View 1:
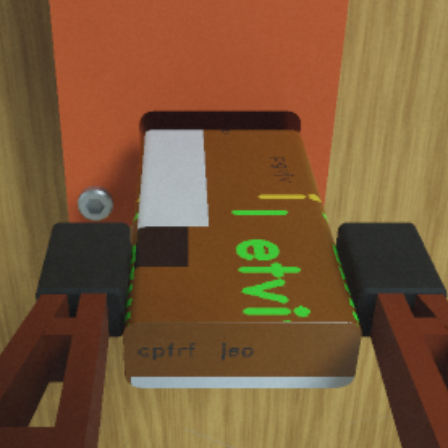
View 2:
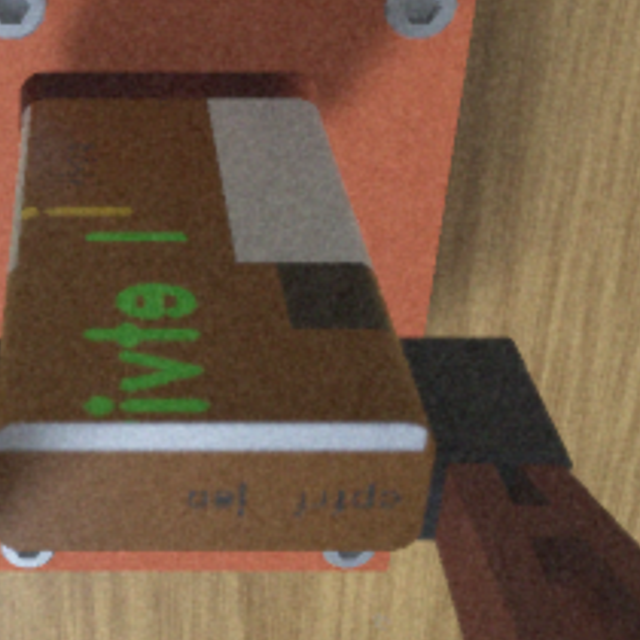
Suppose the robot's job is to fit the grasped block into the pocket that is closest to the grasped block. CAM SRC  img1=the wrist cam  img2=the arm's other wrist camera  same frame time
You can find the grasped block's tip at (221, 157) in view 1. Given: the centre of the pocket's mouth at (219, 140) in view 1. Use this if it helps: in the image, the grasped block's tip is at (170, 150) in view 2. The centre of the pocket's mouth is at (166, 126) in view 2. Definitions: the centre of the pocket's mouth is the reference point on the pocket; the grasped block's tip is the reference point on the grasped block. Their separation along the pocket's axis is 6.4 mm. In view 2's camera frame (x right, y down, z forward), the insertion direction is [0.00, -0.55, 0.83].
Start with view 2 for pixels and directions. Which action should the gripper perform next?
It's lined up and straight, so guide it straight in.
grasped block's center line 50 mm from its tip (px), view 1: (239, 337)
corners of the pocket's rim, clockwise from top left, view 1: (138, 111), (302, 111), (296, 168), (140, 168)
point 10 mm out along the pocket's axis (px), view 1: (222, 165)
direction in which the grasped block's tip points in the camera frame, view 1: [0.00, -0.55, 0.83]
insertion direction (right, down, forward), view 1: [0.00, -0.55, 0.83]
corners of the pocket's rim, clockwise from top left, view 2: (18, 71), (318, 71), (308, 179), (21, 179)
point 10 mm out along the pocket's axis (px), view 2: (171, 168)
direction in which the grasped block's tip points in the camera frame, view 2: [0.00, -0.56, 0.83]
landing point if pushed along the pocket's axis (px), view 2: (167, 124)
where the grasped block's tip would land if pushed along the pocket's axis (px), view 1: (219, 141)
